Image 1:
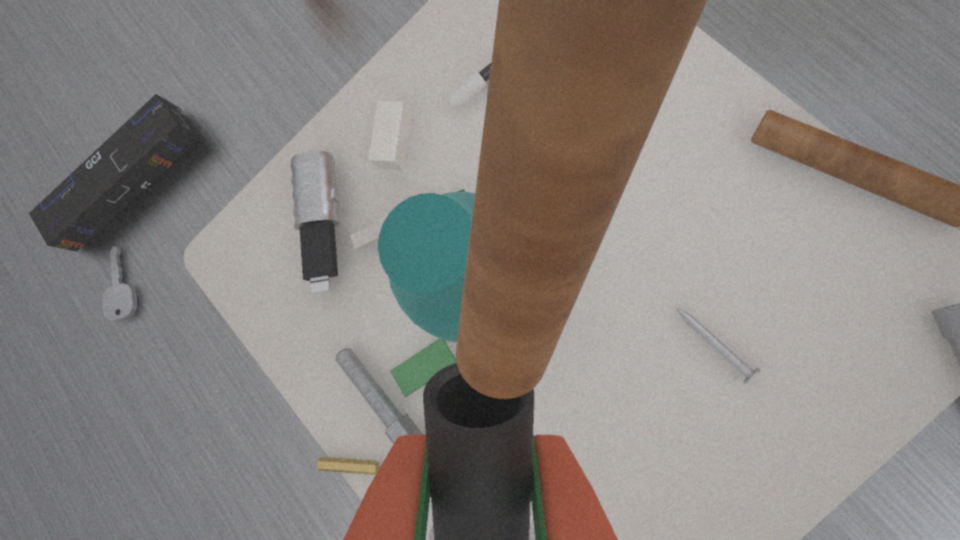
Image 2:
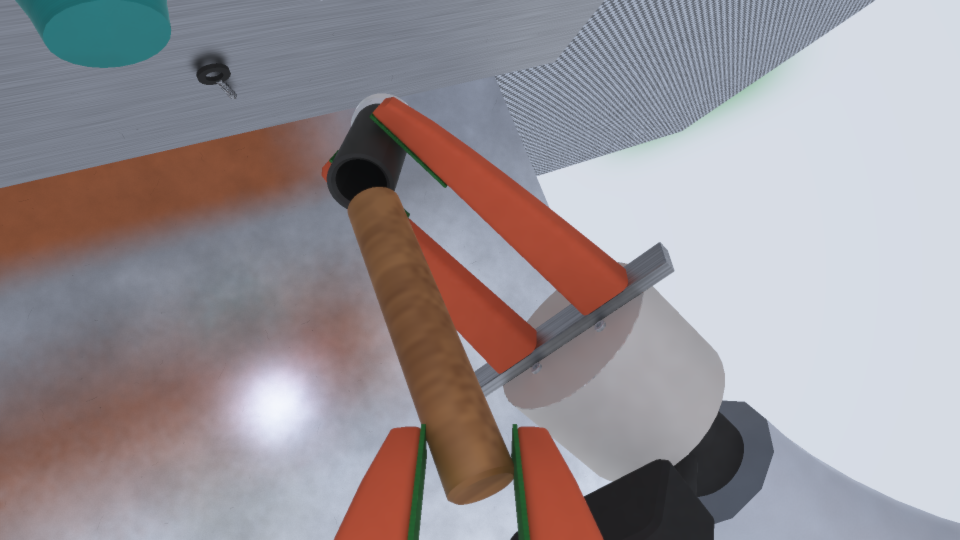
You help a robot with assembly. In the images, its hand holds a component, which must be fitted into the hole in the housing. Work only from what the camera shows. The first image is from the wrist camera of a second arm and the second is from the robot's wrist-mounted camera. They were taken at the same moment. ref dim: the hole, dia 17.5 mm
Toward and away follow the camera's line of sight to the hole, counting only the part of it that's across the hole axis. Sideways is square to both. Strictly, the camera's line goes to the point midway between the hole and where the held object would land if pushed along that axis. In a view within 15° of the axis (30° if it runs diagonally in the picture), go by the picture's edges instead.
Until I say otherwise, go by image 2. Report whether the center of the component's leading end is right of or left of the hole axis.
right
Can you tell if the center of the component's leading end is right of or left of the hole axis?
right
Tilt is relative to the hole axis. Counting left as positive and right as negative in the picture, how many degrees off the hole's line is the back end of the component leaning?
-28°
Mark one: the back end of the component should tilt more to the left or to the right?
left
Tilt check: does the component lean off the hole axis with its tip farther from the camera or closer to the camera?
closer
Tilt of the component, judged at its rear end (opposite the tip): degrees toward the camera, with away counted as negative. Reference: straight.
-4°
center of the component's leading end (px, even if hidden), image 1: [500, 357]
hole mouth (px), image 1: [478, 393]
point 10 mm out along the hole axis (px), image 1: [477, 353]
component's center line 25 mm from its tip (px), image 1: [520, 286]
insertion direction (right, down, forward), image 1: [0.01, 0.88, 0.48]
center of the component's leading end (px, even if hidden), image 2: [373, 205]
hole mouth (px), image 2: [360, 184]
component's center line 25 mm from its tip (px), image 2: [395, 262]
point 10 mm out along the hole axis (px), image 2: [354, 199]
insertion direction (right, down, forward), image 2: [0.04, -0.60, 0.80]
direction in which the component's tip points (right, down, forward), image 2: [-0.37, -0.74, 0.57]
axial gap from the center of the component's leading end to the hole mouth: 12.8 mm
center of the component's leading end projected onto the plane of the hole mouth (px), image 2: [380, 185]
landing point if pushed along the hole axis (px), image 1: [500, 409]
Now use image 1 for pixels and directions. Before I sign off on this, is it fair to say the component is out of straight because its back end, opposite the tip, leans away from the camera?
No
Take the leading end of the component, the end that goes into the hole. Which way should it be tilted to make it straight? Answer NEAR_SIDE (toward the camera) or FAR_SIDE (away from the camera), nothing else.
NEAR_SIDE
